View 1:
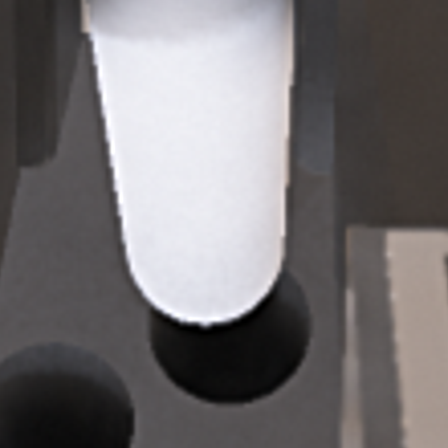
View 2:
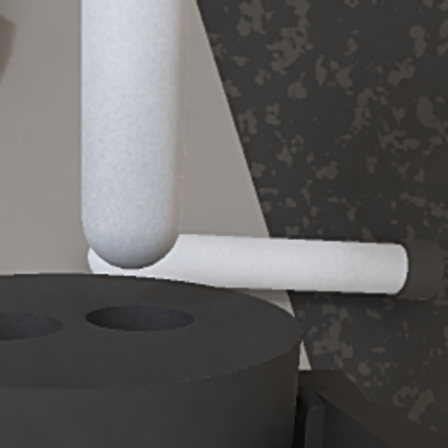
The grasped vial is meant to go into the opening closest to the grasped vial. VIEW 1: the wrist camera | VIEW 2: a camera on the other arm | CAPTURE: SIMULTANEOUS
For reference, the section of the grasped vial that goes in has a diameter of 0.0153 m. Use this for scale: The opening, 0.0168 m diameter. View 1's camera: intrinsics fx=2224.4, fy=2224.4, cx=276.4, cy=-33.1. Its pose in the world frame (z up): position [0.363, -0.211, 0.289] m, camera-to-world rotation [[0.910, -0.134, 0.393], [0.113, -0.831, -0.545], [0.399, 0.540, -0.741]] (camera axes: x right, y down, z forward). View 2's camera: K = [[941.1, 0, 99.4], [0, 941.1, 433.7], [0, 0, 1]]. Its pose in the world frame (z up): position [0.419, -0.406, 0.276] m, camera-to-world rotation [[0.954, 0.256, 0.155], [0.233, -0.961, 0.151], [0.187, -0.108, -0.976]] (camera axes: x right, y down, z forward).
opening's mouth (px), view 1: [229, 324]
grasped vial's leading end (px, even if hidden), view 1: [206, 267]
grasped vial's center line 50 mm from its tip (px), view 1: [195, 75]
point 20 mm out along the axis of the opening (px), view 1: [228, 265]
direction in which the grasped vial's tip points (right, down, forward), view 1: [-0.01, 0.43, 0.90]
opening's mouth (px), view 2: [139, 317]
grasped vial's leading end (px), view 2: [131, 268]
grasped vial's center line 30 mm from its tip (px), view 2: [135, 60]
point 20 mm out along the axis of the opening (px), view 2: [142, 183]
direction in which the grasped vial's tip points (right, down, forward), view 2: [-0.01, 0.94, 0.35]
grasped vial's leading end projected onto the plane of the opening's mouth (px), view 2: [130, 311]
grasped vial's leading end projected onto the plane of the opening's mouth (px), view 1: [207, 287]

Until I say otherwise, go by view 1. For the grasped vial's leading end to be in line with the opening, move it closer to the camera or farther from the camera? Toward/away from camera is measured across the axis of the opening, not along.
closer

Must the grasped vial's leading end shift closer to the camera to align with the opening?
yes

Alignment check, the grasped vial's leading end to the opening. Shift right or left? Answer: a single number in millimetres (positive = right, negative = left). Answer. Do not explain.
2.1

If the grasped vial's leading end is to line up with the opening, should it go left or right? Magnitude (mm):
right, 2.1 mm

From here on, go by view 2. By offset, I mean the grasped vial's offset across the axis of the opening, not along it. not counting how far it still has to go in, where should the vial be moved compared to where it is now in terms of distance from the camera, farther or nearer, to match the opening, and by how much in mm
nearer, 4.4 mm

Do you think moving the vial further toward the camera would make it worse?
No
